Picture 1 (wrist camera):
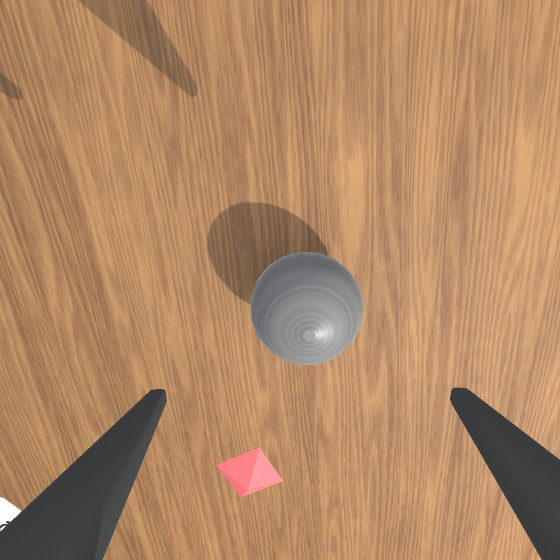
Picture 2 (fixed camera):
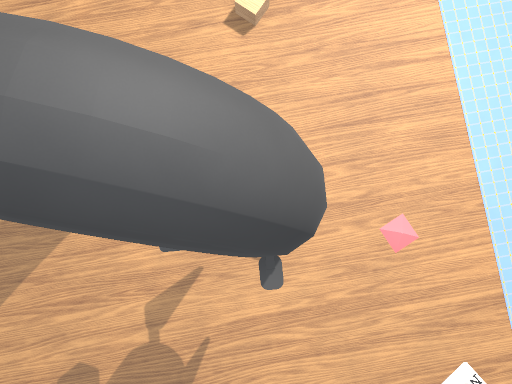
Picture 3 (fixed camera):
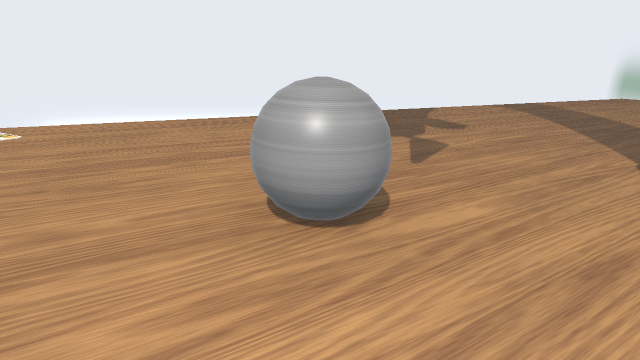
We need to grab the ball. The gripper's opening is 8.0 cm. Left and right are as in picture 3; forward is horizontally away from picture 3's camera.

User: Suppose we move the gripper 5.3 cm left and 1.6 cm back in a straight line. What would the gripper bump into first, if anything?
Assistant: Nothing
